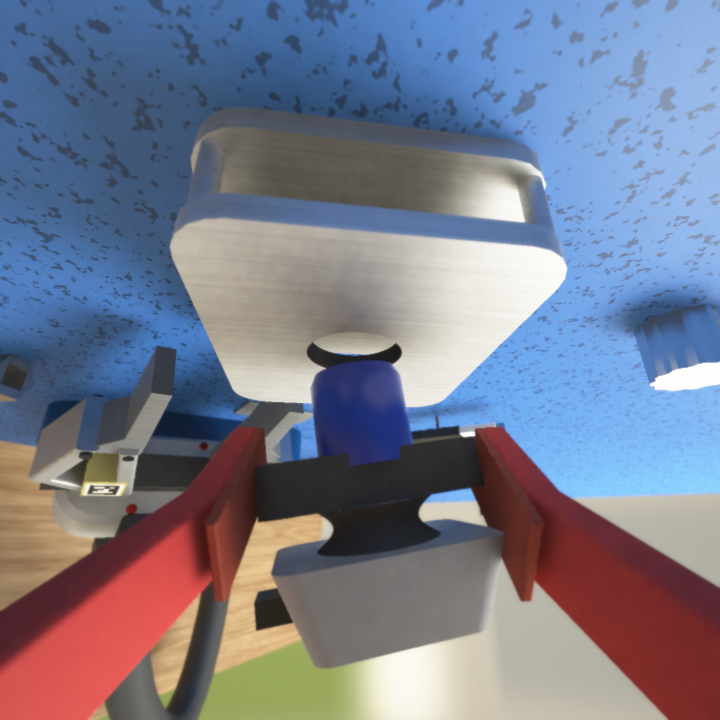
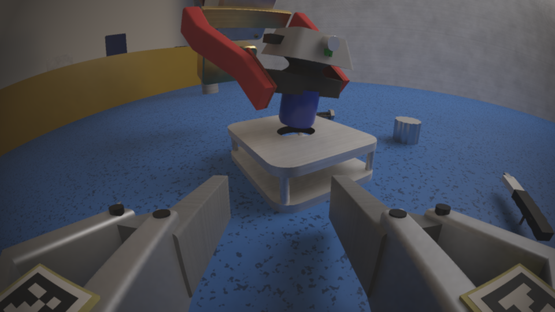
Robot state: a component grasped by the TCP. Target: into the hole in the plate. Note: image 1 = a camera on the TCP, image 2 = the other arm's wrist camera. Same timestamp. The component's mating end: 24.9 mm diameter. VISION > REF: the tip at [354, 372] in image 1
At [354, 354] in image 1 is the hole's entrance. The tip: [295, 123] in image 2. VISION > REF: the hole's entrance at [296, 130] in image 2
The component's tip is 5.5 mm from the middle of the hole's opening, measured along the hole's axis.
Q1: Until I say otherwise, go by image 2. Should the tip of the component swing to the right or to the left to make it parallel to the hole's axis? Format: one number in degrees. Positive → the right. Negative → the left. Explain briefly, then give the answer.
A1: Tip at [295, 123]
50 mm back along its center line: [308, 50]
If it were straight, that would be at [293, 49]
The difference has a component of 15.3 px to the right
At about 1.57 px/mm, that's 15.3 / 1.57 = 9.7 mm
Its back end leans asin(9.7 / 50) = 11° that way, so its tip points to the left
So: 11
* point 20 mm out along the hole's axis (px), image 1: [353, 424]
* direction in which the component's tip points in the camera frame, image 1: [-0.15, -0.95, 0.28]
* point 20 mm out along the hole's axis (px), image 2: [295, 102]
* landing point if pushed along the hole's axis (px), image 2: [295, 130]
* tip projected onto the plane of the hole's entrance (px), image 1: [354, 354]
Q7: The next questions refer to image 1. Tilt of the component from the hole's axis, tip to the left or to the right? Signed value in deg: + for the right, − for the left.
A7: -8
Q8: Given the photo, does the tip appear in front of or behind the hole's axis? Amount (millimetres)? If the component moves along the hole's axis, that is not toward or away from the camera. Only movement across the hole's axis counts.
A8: 0.0 mm
